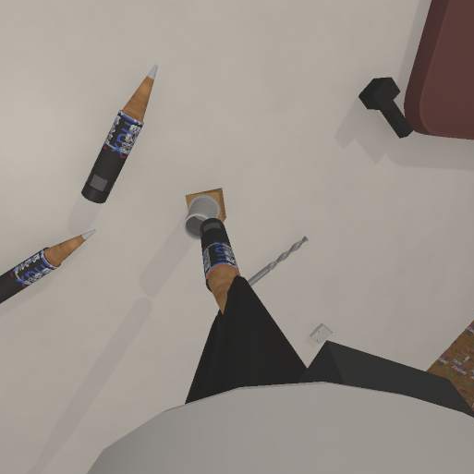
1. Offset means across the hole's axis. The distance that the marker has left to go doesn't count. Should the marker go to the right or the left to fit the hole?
It should go to the left.

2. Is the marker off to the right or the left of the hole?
It's off to the right.

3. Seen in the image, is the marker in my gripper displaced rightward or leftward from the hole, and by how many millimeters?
Rightward, 9 mm

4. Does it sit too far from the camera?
No.

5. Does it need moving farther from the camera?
Yes.

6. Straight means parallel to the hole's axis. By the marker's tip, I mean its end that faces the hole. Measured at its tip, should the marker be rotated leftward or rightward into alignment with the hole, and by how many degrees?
Rightward, 9.5°

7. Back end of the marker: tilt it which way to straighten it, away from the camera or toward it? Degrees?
Away from the camera, 7.5°

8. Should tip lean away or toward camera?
toward

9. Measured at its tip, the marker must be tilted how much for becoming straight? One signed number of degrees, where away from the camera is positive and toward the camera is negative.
-7.5°
